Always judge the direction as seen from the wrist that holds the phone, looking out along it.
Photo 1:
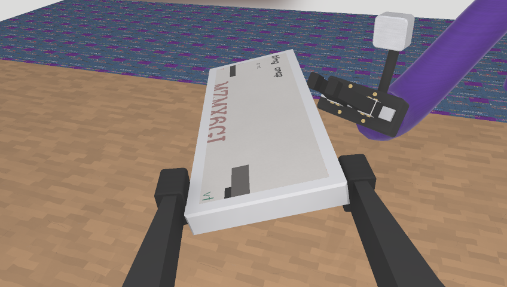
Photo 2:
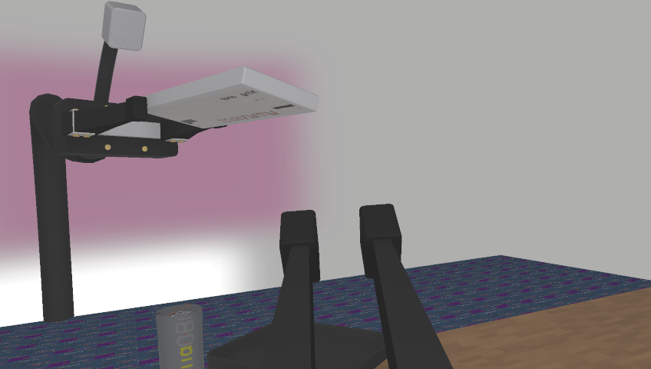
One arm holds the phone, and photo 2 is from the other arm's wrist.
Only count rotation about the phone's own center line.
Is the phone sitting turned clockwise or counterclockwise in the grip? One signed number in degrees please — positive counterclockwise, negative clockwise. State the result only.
+9.6
